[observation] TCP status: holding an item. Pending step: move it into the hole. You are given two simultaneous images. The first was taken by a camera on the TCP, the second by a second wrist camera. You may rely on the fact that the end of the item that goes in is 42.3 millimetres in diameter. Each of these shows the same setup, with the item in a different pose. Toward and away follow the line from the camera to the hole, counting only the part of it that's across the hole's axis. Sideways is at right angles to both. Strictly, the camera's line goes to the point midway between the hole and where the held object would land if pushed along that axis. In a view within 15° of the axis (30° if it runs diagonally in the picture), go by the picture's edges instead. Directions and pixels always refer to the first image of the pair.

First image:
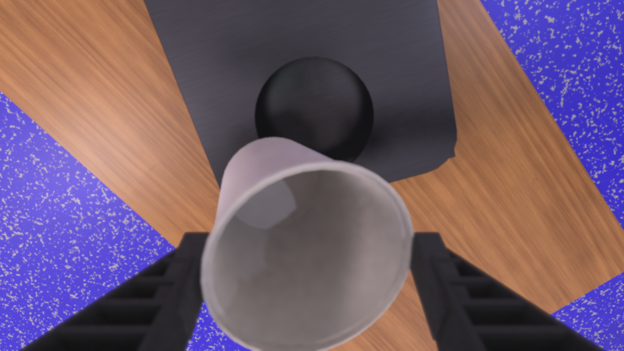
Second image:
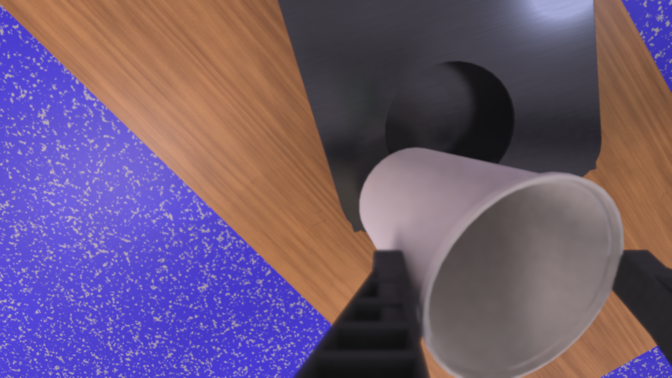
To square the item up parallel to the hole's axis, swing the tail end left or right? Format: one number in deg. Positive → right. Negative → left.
-17

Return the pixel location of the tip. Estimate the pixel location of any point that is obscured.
(272,185)

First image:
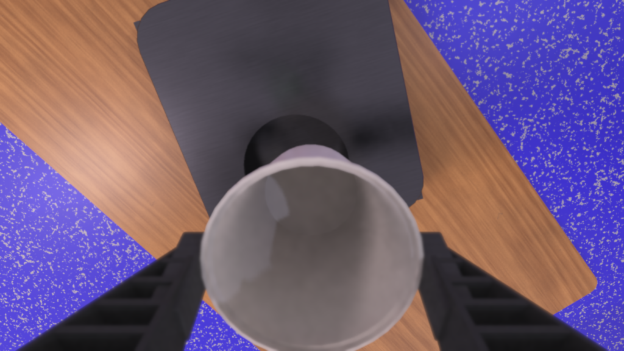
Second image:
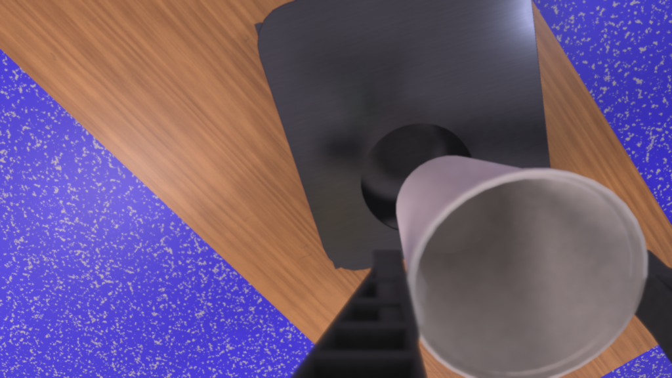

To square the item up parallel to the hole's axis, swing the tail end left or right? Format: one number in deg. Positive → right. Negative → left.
0

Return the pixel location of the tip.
(311,192)

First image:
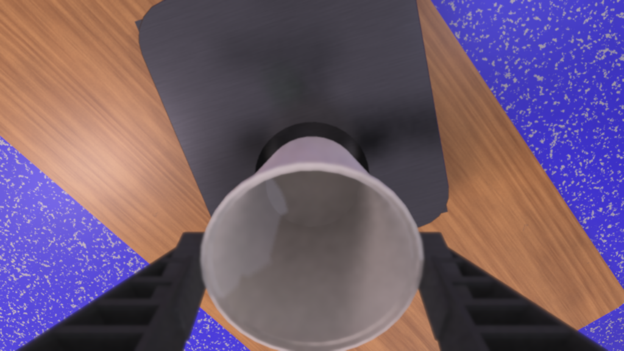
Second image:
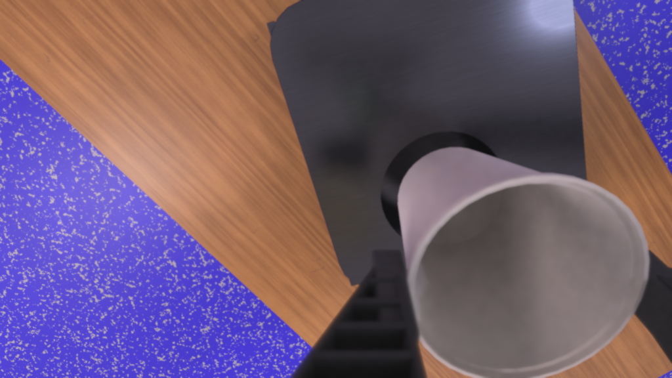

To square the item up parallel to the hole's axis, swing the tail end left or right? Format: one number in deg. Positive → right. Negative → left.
0

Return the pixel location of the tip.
(312,184)

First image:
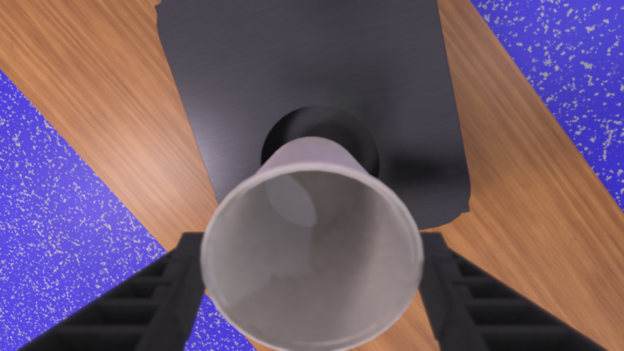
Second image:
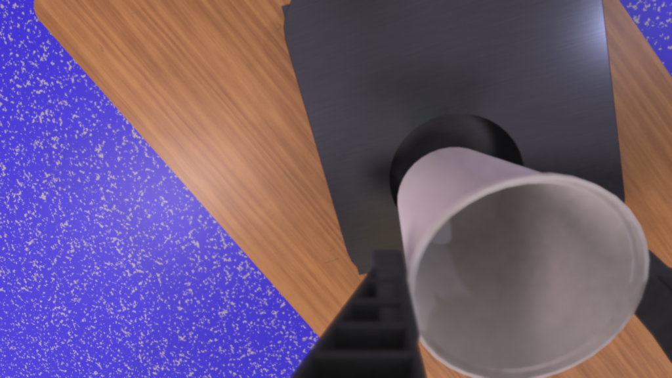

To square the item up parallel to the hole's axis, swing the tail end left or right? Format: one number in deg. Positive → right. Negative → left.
-10

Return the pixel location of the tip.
(312,184)

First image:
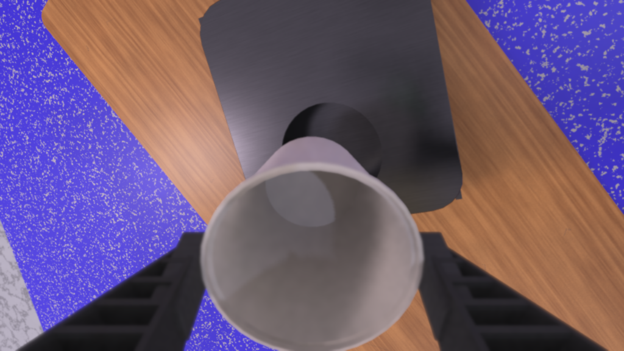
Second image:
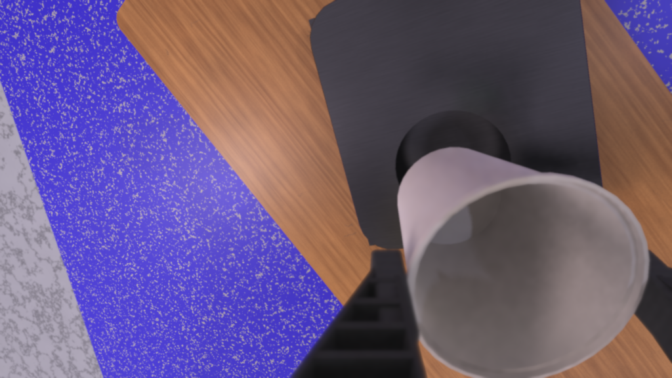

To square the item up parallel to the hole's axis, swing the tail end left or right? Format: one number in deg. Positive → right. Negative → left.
-16

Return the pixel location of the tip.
(312,184)
